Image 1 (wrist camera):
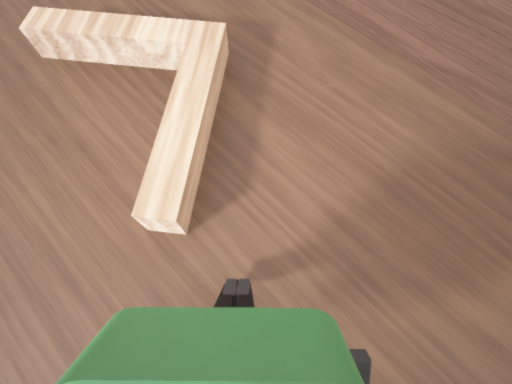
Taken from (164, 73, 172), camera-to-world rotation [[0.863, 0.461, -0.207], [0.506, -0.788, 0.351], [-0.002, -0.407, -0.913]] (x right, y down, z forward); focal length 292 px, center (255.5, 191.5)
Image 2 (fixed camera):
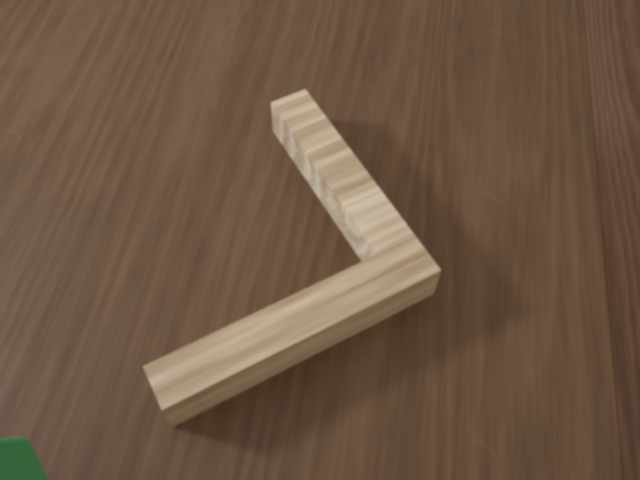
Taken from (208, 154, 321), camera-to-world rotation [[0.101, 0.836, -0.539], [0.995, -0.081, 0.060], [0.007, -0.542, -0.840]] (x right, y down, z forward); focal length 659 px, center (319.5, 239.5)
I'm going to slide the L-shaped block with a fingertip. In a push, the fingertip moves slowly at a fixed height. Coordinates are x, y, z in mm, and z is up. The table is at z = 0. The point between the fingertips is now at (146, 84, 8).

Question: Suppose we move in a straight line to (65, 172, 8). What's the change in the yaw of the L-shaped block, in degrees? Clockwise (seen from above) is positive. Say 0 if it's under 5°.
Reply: 0

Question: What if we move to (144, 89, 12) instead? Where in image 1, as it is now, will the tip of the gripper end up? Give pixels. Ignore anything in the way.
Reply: (238, 272)
